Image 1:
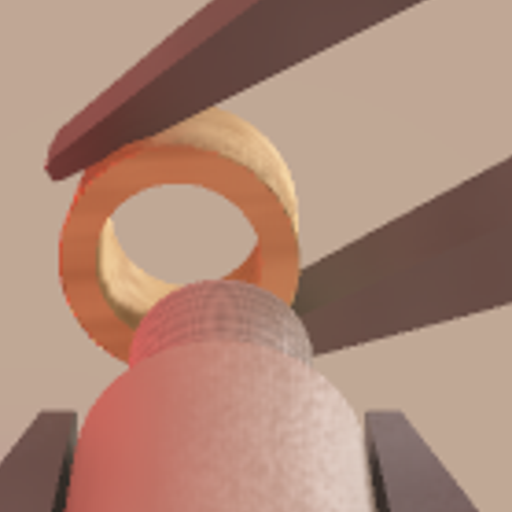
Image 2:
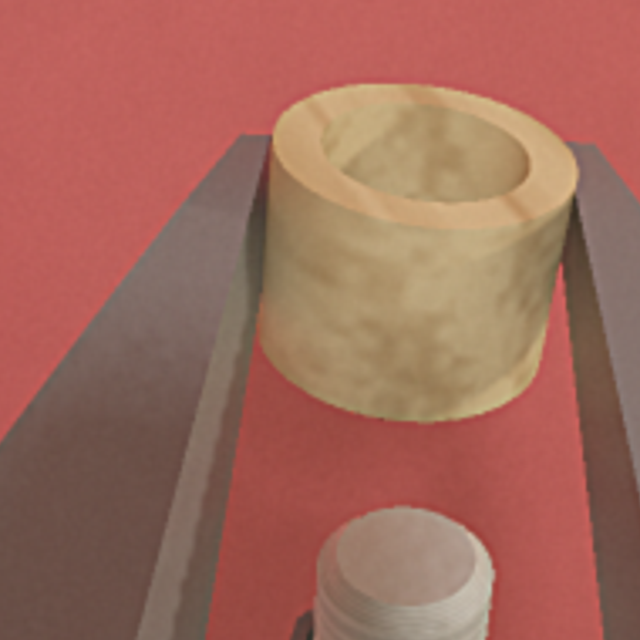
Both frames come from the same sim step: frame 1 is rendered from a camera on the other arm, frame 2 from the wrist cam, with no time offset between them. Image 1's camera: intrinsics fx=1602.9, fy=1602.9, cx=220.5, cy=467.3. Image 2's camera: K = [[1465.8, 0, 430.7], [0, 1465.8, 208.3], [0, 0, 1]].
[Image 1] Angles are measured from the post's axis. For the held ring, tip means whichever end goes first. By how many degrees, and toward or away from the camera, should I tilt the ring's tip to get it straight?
3 degrees, away from the camera.

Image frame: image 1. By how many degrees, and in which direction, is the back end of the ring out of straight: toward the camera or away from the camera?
3°, away from the camera

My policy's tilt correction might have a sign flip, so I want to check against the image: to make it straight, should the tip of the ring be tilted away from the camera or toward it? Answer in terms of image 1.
The tip should be tilted away from the camera.

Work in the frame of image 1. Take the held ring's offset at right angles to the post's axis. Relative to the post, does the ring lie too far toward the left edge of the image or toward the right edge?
It lies too far toward the left edge.

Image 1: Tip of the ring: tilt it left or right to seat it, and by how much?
Right by 2°
